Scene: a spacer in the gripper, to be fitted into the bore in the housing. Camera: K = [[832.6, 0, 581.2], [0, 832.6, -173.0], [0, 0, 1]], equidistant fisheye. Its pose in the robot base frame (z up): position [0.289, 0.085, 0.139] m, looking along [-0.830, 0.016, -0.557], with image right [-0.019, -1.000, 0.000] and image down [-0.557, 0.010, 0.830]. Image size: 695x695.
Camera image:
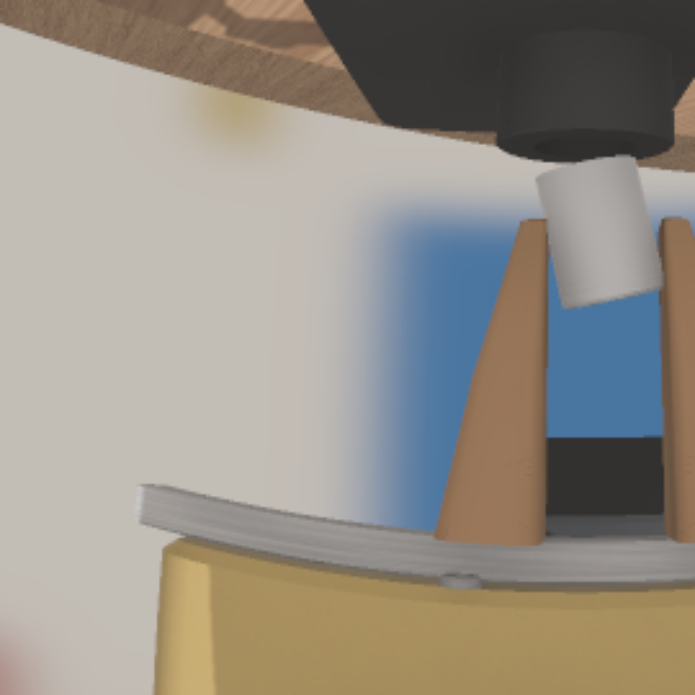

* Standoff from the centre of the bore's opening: 3.1 mm
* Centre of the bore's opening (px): (585, 148)

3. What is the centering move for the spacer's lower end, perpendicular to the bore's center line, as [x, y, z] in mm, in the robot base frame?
[1.0, 0.0, 0.0]
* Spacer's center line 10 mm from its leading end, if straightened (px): (585, 237)

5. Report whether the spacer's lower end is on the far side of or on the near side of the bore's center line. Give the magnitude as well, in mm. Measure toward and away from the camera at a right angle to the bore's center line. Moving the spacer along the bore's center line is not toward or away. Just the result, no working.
1.0 mm to the far side
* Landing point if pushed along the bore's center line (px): (585, 149)

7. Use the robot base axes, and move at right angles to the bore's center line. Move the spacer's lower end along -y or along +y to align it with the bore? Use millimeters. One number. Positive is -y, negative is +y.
0.0

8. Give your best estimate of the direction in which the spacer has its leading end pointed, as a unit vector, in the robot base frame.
[0.01, 0.21, -0.98]
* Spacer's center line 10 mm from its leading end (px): (600, 235)

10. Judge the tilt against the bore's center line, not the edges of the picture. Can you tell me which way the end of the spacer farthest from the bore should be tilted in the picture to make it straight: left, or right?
Left
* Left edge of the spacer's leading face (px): (535, 179)
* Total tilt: 12°
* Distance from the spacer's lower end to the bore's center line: 1.0 mm
